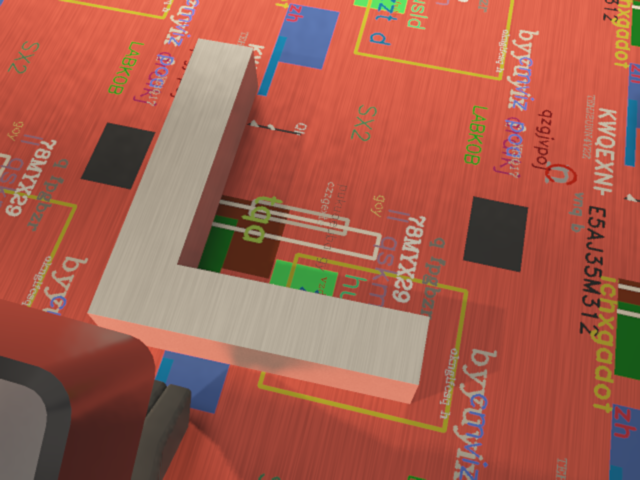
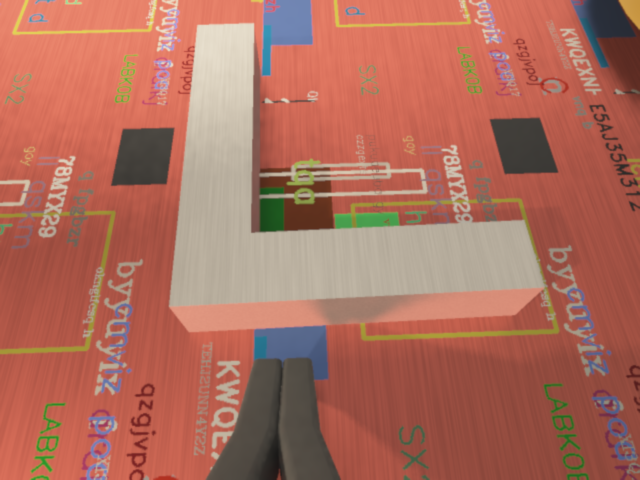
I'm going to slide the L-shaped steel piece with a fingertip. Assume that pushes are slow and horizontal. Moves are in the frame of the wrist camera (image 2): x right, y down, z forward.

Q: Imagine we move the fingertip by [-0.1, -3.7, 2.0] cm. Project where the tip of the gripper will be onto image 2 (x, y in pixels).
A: [283, 259]

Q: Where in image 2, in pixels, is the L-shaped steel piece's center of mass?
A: [287, 205]

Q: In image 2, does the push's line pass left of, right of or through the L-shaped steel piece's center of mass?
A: Through it

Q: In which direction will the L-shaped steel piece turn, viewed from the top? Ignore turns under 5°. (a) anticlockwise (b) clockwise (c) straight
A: c

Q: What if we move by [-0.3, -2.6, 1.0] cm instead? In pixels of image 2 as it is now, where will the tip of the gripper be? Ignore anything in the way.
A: [276, 293]

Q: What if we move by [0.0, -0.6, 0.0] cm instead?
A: [283, 361]

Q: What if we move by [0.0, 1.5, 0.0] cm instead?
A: [283, 430]
